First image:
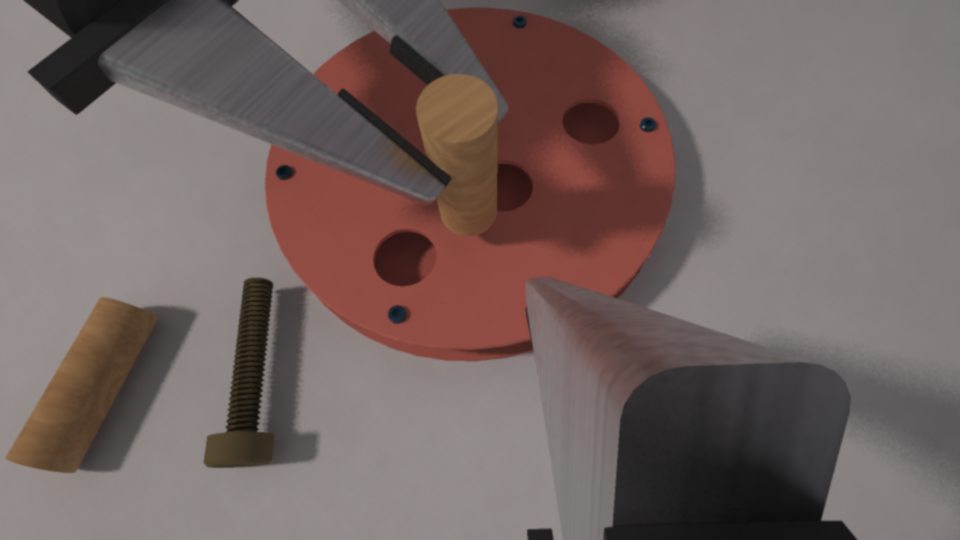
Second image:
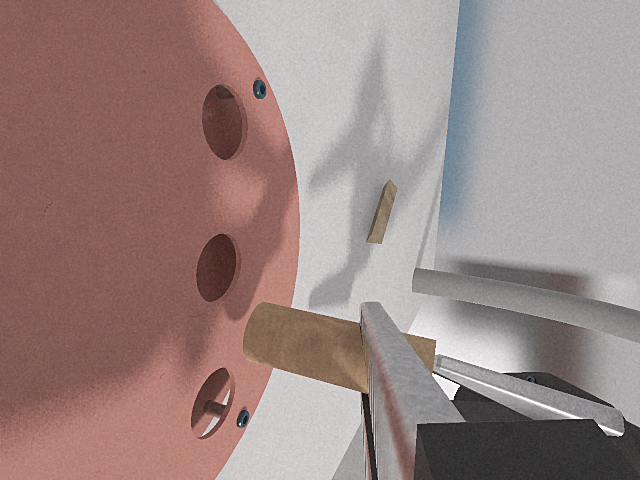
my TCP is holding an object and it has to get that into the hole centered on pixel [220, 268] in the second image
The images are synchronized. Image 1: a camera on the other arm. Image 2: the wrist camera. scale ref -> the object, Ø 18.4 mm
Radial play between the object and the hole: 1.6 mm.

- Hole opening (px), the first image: [503, 185]
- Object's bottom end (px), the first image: [468, 210]
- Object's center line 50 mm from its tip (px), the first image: [457, 115]
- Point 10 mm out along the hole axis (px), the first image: [503, 168]
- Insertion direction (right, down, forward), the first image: [0.05, 0.40, 0.91]
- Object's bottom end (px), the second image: [258, 330]
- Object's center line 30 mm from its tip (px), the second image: [350, 354]
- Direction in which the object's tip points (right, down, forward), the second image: [-0.94, -0.14, 0.30]
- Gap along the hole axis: 11 mm
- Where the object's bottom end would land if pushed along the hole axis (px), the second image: [228, 324]
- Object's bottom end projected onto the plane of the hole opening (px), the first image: [470, 226]
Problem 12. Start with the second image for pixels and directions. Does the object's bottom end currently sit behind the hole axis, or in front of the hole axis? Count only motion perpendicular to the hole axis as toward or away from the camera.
Behind
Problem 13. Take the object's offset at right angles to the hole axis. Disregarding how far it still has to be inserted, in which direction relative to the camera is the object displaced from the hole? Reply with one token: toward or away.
away
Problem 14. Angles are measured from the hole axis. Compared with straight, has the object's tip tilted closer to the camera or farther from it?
Closer to the camera.
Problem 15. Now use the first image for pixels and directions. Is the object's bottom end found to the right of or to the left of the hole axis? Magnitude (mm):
Left, 12 mm
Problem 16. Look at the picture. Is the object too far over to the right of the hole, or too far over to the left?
left
